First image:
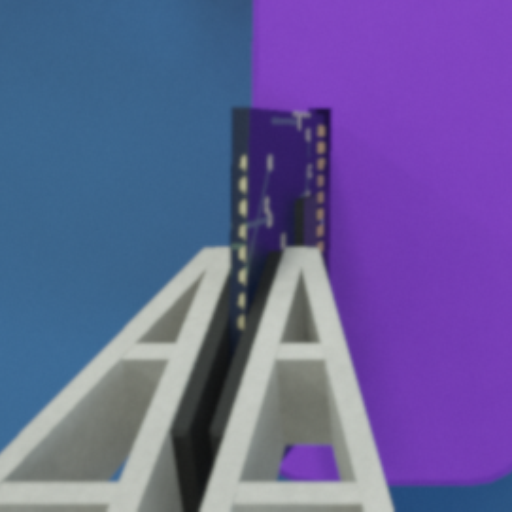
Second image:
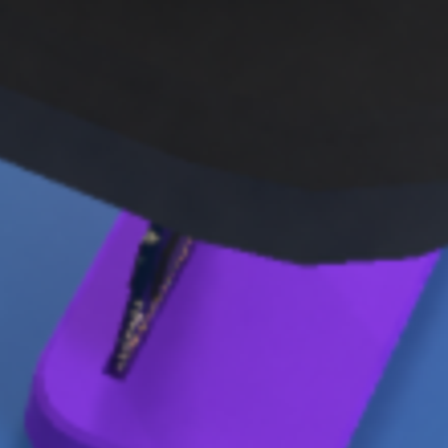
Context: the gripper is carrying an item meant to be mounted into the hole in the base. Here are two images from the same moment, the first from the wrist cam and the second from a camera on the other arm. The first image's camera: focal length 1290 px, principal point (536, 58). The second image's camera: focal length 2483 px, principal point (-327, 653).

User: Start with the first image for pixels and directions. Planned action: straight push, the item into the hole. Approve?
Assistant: Yes. It's lined up and straight, so push it straight in.
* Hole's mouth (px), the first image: (318, 258)
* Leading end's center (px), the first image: (316, 262)
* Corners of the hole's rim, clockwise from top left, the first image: (308, 107), (331, 107), (328, 412), (305, 412)
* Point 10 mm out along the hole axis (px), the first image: (303, 266)
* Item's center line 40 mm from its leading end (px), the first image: (240, 305)
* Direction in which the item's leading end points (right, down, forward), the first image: [0.00, 0.06, 1.00]
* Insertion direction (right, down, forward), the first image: [0.00, 0.06, 1.00]
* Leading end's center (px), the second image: (176, 255)
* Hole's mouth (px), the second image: (174, 261)
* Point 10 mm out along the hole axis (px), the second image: (190, 209)
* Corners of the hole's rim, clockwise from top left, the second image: (223, 146), (245, 155), (123, 382), (100, 372)
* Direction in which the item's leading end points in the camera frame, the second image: [0.00, 0.46, 0.89]
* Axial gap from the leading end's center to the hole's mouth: 1.5 mm
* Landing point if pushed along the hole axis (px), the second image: (174, 263)
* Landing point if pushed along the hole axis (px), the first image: (318, 261)
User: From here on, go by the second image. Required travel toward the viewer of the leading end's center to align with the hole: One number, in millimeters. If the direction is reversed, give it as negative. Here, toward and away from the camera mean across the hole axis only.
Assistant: -0.3
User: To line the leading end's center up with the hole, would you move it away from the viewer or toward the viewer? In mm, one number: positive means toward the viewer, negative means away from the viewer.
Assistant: -0.3
